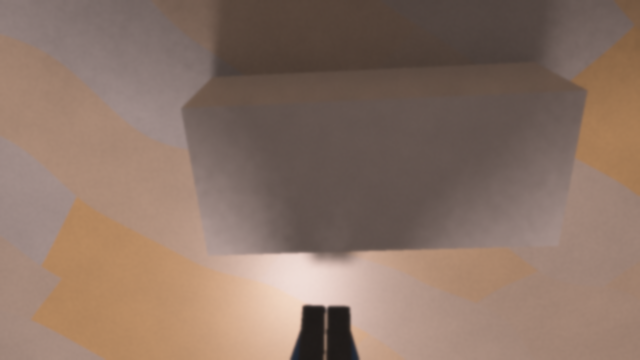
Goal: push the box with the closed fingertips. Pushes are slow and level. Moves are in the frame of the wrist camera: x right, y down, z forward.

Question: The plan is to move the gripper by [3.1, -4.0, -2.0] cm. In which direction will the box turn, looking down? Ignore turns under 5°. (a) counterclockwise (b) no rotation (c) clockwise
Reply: a
